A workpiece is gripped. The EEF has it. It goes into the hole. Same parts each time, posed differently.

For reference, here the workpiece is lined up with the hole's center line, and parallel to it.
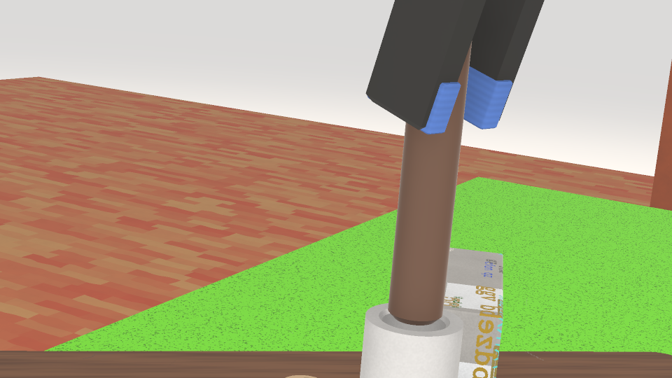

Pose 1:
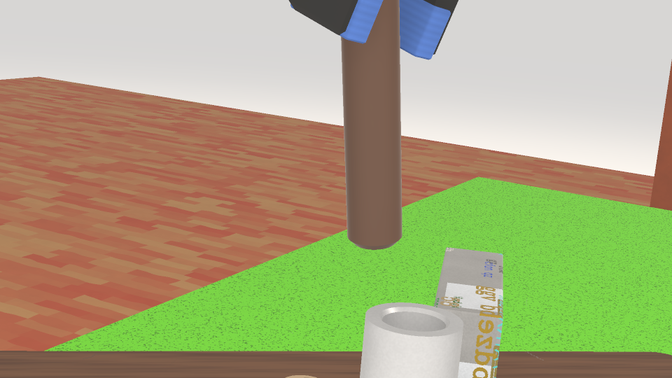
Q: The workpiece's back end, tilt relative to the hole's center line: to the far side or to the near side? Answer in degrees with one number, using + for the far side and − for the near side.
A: -8
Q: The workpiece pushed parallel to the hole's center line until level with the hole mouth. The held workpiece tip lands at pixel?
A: (368, 310)

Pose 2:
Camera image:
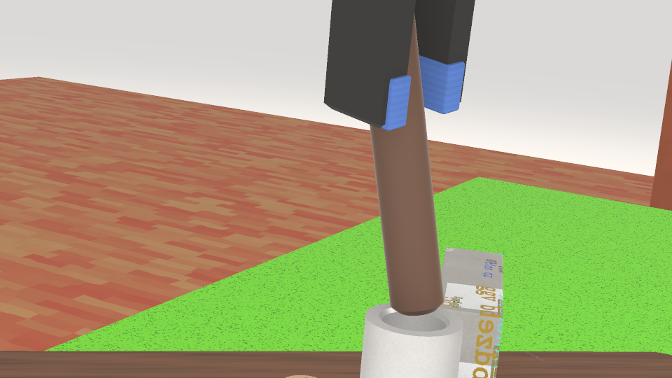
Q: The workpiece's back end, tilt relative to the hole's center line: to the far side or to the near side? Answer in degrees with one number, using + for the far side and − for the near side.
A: -2
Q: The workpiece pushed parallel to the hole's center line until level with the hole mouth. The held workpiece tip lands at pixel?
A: (417, 312)

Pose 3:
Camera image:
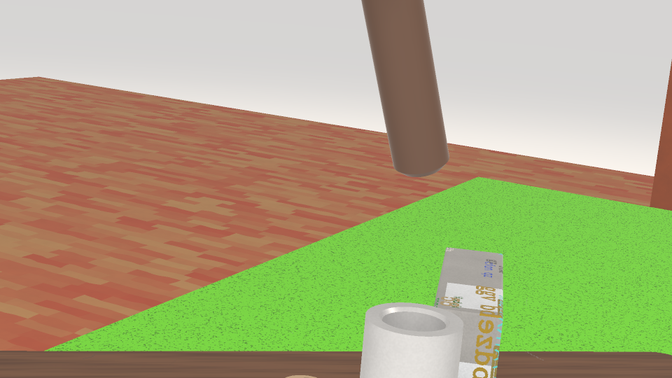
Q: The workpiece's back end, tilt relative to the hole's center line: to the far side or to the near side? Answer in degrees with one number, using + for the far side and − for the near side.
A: -16
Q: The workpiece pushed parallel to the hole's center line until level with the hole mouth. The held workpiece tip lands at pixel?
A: (407, 317)

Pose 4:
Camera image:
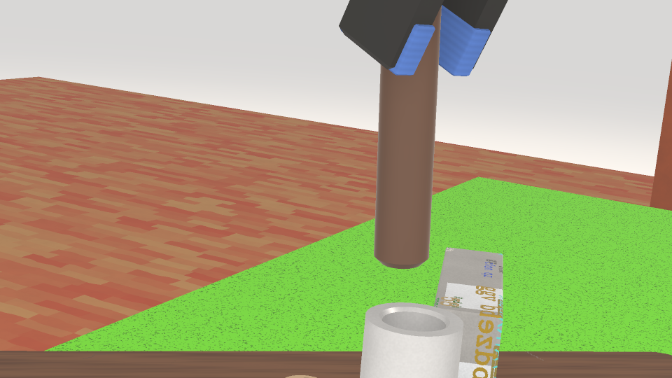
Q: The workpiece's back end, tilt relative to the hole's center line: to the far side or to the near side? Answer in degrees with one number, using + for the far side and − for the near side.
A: -3
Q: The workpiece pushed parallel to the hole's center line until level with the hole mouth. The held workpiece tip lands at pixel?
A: (395, 315)

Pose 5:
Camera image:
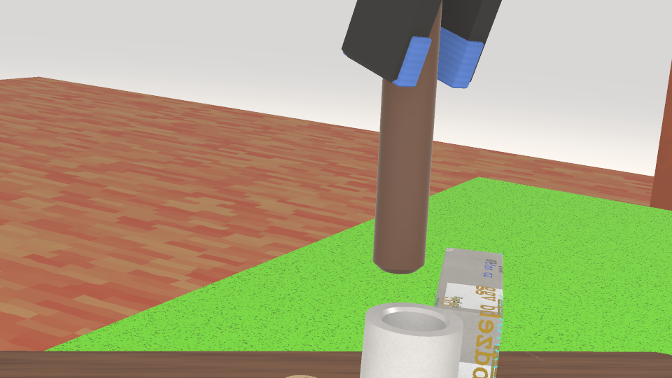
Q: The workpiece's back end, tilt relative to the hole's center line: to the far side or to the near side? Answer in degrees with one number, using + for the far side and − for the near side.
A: -3
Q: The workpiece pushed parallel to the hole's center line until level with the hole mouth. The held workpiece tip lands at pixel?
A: (395, 297)

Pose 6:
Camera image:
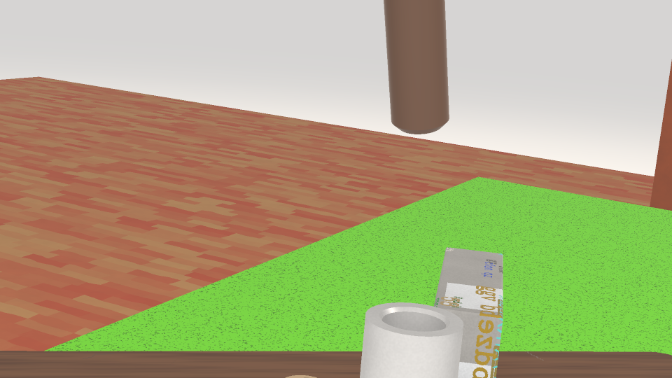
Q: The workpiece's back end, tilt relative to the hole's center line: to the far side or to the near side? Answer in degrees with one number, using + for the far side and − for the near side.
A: -14
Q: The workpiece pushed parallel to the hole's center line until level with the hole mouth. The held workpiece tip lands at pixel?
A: (401, 322)

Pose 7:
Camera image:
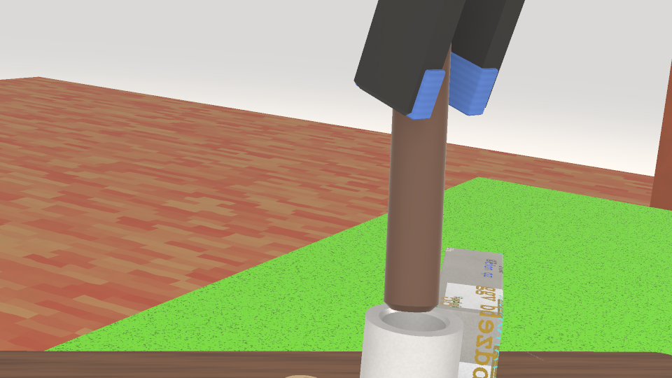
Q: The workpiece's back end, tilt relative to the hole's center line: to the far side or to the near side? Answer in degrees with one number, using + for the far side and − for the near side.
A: 10
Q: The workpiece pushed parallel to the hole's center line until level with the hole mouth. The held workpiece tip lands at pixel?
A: (409, 320)
